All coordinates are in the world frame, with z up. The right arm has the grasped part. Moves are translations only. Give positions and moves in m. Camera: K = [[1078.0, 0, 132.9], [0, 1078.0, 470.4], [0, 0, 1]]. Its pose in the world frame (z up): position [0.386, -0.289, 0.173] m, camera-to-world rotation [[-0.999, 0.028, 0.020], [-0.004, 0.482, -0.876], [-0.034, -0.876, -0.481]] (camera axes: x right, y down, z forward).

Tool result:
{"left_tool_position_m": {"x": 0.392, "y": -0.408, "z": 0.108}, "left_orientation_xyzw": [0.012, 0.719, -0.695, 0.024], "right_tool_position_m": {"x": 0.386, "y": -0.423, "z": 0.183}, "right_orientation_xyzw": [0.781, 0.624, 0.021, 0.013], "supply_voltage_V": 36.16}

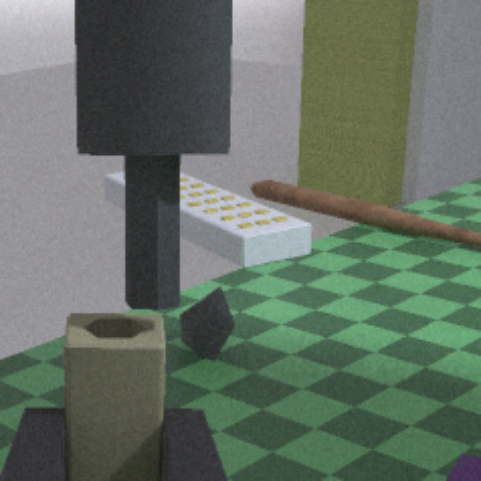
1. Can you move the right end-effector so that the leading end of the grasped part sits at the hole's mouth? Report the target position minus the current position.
{"x": 0.005, "y": 0.000, "z": -0.003}

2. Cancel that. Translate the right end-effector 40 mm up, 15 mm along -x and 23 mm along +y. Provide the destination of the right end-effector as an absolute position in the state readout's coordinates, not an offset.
{"x": 0.371, "y": -0.400, "z": 0.223}
